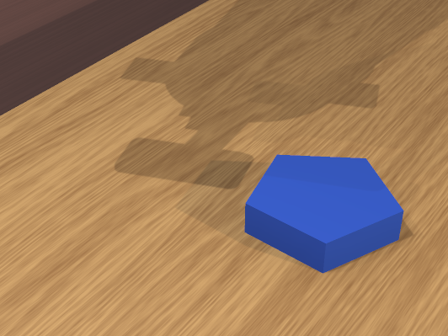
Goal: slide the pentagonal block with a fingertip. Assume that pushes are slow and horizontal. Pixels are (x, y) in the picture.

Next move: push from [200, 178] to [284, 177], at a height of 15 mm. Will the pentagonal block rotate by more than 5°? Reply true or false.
true
